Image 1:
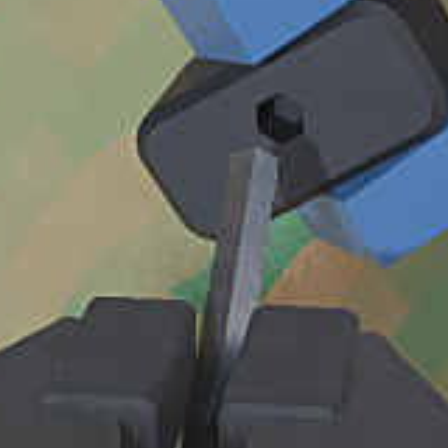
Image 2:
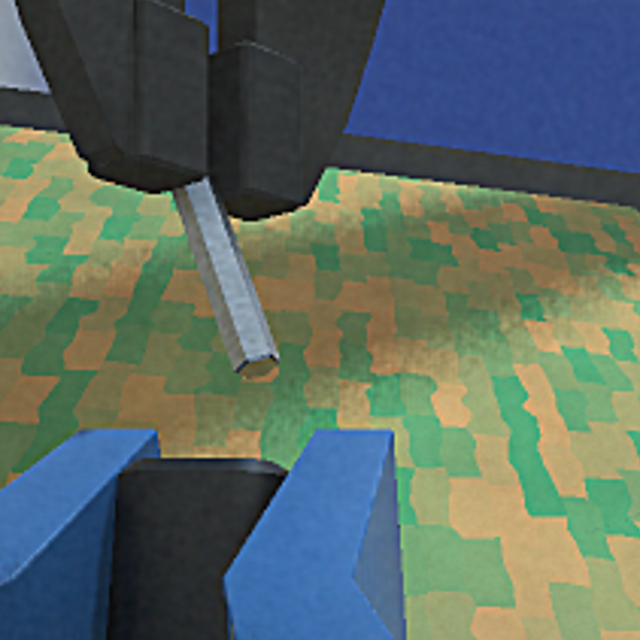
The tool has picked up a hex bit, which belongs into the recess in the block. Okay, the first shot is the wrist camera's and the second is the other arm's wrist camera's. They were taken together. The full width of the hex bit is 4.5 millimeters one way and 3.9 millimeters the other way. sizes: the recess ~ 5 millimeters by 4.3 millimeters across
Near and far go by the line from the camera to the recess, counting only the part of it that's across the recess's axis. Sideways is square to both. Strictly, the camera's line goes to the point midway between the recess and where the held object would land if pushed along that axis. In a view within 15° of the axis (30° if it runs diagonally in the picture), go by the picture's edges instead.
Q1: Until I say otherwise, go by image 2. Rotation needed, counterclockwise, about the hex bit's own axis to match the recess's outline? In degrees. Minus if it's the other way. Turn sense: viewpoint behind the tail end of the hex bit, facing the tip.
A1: 10
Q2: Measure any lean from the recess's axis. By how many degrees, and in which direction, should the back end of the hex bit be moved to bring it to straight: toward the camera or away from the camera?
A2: 16°, toward the camera
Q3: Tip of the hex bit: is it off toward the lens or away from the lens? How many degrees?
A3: Toward the lens, 16°
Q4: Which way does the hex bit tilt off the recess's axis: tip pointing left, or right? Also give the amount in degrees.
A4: Right, 19 degrees
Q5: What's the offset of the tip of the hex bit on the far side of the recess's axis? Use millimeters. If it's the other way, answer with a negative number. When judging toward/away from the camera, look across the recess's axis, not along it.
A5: -0.1
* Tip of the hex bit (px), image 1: [254, 163]
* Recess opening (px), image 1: [280, 118]
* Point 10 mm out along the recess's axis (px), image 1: [256, 160]
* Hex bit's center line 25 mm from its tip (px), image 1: [215, 408]
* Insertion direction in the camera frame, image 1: [0.09, -0.30, 0.95]
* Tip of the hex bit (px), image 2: [258, 368]
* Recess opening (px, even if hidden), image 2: [252, 480]
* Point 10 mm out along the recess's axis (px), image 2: [258, 376]
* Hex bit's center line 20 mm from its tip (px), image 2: [198, 198]
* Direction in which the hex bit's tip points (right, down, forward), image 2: [0.39, 0.87, -0.31]
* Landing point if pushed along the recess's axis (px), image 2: [252, 480]
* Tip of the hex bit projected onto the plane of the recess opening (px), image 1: [280, 118]
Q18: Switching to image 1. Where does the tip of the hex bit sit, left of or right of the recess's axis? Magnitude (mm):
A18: 0.0 mm
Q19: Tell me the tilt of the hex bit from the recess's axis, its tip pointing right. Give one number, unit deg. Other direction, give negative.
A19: -15
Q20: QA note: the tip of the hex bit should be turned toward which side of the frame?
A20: Right
